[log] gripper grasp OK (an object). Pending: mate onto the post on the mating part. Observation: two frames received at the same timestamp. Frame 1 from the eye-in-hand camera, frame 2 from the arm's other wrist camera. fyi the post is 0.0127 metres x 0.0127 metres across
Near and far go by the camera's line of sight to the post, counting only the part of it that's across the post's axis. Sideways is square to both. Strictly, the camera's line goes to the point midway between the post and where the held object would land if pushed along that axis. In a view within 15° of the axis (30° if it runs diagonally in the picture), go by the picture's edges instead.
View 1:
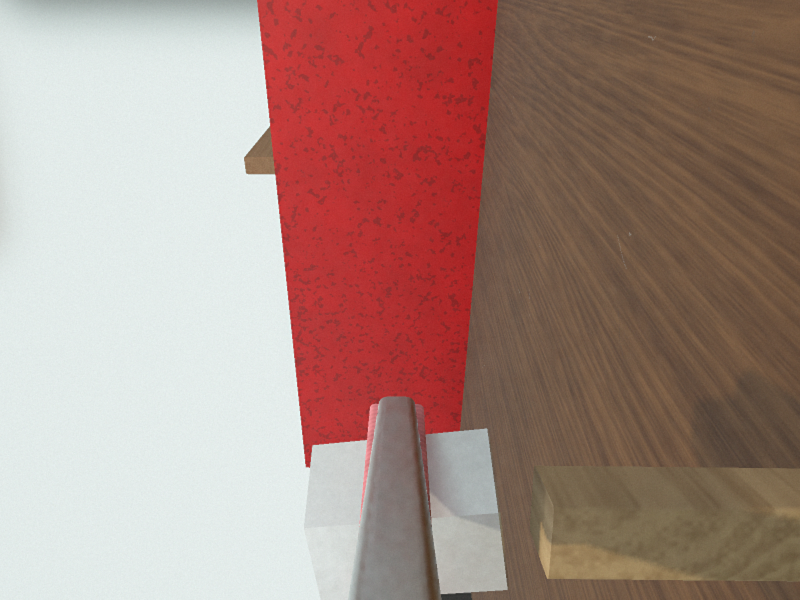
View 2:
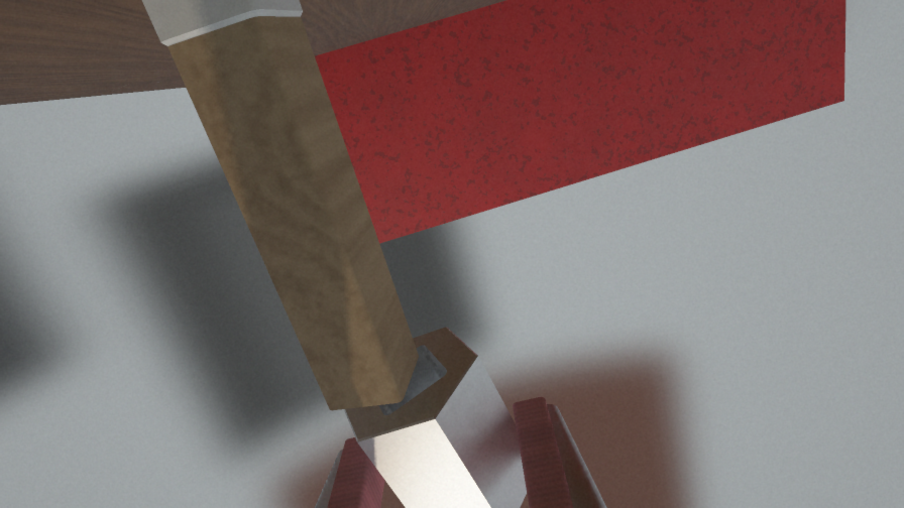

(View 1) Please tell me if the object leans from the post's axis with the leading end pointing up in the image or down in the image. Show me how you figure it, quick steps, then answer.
Leading end at [497, 501]
30 mm back along its center line: [330, 514]
If it were straight, that would be at [325, 499]
The difference has a component of 15.3 px down in the image
At about 6.02 px/mm, that's 15.3 / 6.02 = 2.5 mm
Its rear end leans asin(2.5 / 30) = 5° that way, so its leading end points up in the image
Answer: Up

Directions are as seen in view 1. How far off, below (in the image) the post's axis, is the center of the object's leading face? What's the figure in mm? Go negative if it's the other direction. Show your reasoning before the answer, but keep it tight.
Leading end at [497, 501], post at [540, 519]
Gap along the axis ≈ 5.5 mm
Pushed straight on, it lands at [529, 501]
Its miss has a component of 18.0 px up in the image
Scale that way ≈ 6.39 px/mm
Offset = 18.0 / 6.39 = 2.8 mm
Answer: -2.8

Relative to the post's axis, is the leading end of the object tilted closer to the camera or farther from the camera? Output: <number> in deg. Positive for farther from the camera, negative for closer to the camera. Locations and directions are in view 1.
-9

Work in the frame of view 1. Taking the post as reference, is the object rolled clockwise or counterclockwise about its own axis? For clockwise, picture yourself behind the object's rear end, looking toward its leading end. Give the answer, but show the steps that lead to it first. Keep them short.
Across its leading end, its midline runs from [488, 432] to [508, 583]
Matched to the post, that would run from [492, 461] to [505, 552]
So it's rolled about 34° clockwise
Answer: Clockwise

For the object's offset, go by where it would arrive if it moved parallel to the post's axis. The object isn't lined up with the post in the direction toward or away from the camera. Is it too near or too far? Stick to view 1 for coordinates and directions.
Too far

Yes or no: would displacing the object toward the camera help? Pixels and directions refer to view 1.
Yes
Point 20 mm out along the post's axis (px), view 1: [416, 518]
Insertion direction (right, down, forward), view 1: [1.00, 0.01, 0.00]
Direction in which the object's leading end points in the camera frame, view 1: [0.99, -0.12, -0.12]
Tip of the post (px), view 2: [375, 380]
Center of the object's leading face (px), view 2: [405, 377]
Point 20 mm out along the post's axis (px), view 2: [410, 470]
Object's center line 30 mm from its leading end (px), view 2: [472, 482]
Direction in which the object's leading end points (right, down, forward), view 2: [-0.42, -0.82, -0.40]
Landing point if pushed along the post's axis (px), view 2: [396, 352]

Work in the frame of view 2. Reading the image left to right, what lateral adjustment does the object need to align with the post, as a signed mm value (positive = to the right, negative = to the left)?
-5.0 mm

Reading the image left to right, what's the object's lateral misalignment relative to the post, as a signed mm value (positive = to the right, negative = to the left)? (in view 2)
+5.0 mm
